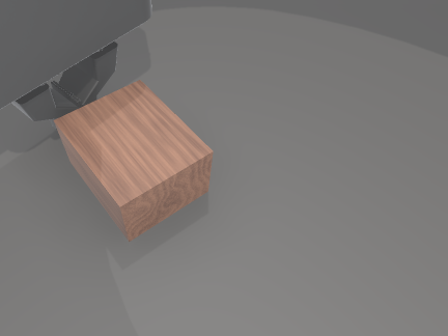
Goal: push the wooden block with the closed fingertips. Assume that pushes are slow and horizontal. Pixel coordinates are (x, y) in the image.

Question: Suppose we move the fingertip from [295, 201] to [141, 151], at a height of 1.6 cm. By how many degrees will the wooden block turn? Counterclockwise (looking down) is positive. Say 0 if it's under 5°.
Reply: 12
